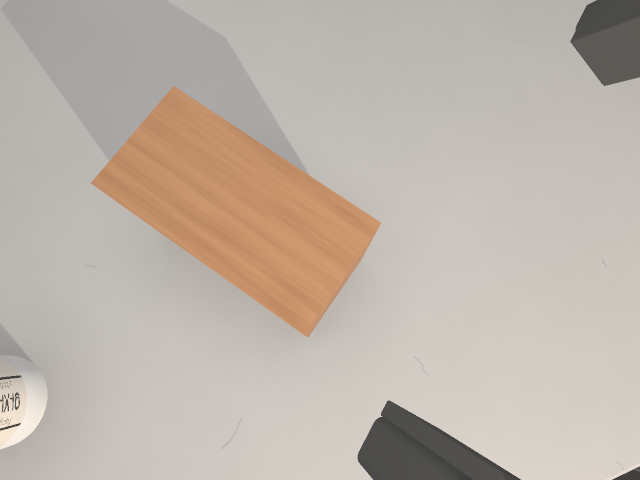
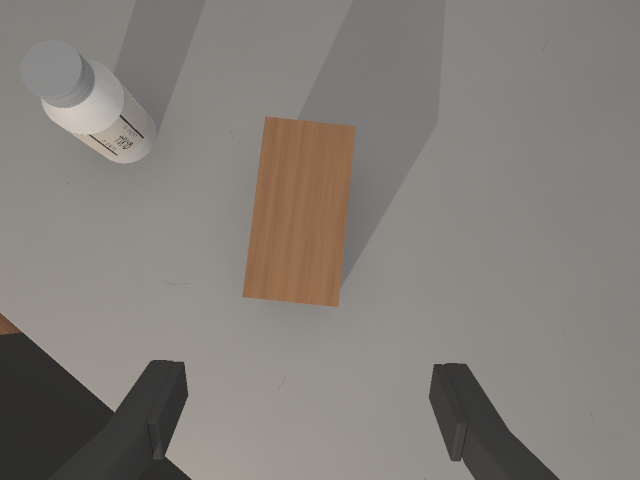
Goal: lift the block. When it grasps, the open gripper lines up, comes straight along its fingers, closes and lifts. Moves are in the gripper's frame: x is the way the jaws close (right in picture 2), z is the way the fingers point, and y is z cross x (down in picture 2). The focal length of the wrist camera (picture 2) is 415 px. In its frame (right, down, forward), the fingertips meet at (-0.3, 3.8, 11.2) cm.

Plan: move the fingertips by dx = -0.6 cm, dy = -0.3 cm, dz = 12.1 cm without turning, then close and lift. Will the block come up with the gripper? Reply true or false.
true

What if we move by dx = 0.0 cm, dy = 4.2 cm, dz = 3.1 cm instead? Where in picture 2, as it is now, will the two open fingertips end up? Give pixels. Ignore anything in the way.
(221, 412) and (395, 413)

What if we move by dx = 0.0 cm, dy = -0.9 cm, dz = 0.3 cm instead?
(186, 344) and (432, 347)

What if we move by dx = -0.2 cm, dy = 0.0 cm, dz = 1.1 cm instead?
(190, 352) and (414, 354)
